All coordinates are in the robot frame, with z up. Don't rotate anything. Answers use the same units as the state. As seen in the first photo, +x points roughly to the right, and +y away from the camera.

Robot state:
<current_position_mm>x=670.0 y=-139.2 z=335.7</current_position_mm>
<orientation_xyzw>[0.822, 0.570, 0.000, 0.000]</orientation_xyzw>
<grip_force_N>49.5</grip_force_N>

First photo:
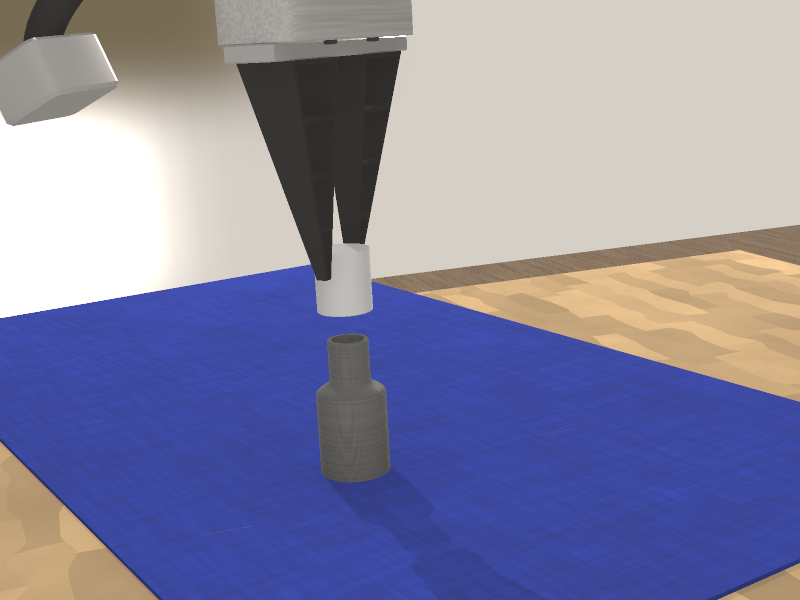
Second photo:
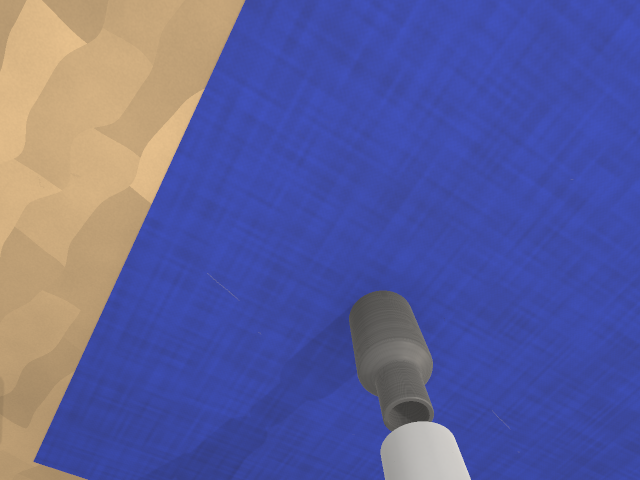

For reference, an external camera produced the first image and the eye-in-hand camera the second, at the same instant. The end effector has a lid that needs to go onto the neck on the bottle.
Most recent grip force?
49.5 N
